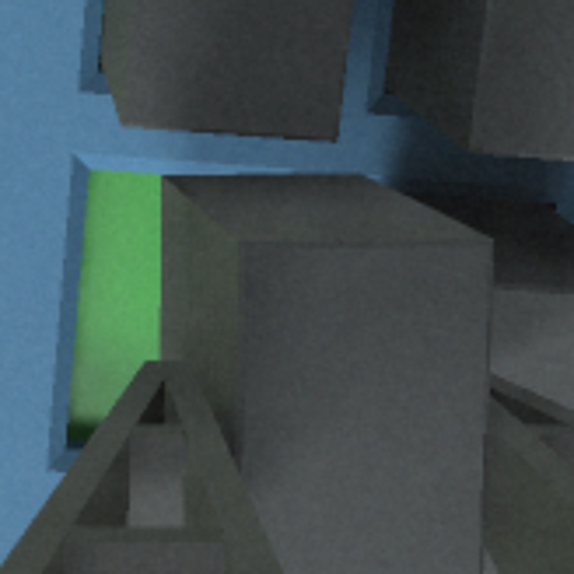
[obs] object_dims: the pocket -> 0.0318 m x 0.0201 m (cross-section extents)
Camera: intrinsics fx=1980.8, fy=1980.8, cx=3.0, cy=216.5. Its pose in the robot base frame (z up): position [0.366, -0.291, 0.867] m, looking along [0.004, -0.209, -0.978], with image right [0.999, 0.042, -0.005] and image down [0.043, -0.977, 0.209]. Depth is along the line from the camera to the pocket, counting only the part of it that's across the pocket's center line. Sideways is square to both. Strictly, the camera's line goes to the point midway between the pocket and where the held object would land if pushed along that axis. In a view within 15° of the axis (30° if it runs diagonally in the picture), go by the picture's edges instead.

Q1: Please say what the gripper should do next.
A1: Tilt the gripped block's rear end 5° left and 3° to the far side, pivoting on its leading end. Turn it 4° clockwise, as seen from its rear end. Move the gripped block 8 mm left and 3 mm to the far side. Then slide it straight in.

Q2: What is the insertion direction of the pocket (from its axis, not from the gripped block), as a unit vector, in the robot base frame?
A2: [0.00, 0.00, -1.00]

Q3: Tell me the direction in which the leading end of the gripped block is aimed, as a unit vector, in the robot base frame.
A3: [-0.05, -0.08, -1.00]

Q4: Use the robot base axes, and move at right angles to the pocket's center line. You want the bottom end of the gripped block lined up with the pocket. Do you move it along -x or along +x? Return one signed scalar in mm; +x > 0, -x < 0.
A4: -6
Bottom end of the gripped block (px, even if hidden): [257, 331]
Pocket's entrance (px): [169, 322]
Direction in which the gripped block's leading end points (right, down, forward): [-0.05, -0.13, 0.99]
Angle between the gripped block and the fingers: 5°
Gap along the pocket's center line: 23 mm
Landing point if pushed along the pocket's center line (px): [232, 275]
